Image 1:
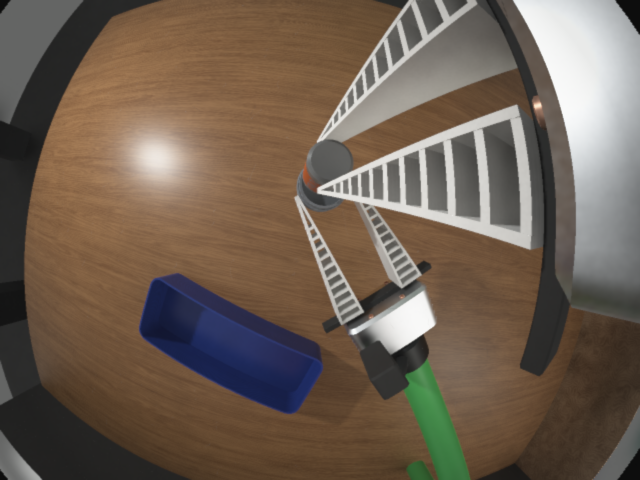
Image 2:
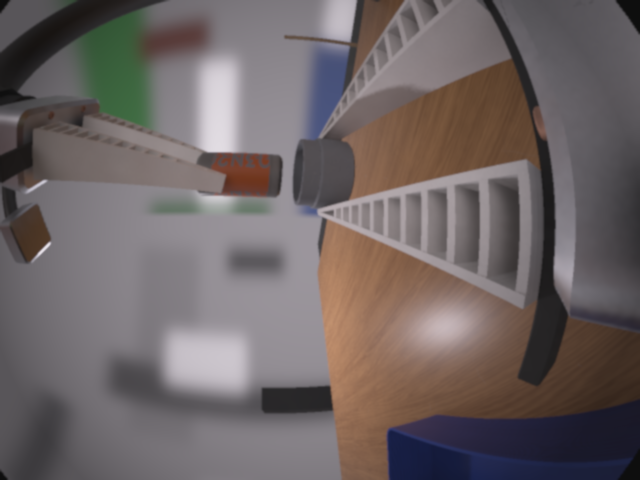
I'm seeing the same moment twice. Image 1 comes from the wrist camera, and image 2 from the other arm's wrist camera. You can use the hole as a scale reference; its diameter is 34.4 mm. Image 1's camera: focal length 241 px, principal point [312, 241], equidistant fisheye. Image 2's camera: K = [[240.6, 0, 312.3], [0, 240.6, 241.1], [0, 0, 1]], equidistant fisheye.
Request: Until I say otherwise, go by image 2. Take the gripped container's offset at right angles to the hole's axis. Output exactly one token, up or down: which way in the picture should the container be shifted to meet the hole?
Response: up
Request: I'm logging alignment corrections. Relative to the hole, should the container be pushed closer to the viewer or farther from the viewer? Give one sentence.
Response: It should be pushed closer to the viewer.
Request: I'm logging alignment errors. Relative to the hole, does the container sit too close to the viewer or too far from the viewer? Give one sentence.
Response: It sits too far from the viewer.
